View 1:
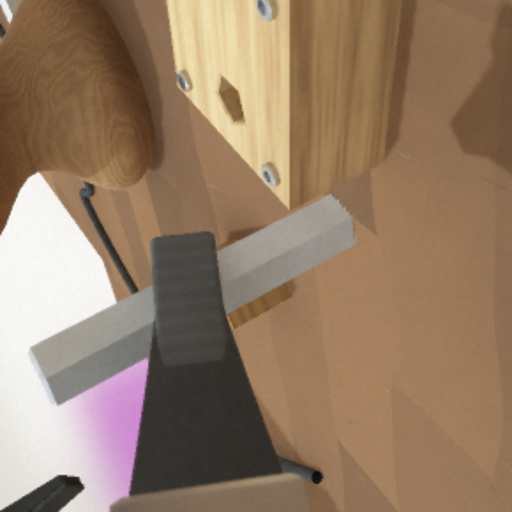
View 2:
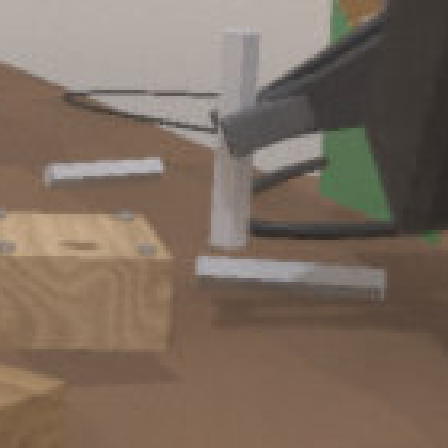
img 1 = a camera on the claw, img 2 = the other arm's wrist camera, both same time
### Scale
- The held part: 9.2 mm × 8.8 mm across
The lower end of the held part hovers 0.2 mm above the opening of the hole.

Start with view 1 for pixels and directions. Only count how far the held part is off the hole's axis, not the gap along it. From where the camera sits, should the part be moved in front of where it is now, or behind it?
behind

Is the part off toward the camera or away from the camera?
toward the camera

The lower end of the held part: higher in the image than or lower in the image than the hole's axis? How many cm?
Lower, 2.78 cm

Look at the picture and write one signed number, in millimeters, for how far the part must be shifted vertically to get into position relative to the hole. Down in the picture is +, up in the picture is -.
-27.8 mm

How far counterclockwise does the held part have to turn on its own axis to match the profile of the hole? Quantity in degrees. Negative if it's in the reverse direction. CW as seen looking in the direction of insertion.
+3.5

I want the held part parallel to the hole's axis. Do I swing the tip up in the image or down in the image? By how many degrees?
Up, 0.3°
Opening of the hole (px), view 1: [230, 101]
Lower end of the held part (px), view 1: [342, 218]
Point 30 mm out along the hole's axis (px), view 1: [88, 163]
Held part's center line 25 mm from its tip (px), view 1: [213, 286]
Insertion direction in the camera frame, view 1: [0.84, -0.40, 0.37]
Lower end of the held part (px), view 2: [227, 246]
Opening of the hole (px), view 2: [80, 244]
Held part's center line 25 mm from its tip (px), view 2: [233, 146]
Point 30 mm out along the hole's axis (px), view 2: [85, 122]
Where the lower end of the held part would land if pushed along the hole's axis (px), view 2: [227, 247]
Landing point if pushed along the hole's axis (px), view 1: [343, 218]

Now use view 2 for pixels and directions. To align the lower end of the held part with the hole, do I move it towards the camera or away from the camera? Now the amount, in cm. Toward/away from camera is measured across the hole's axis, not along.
Towards, 0.67 cm

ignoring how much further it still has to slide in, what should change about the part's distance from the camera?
make it closer
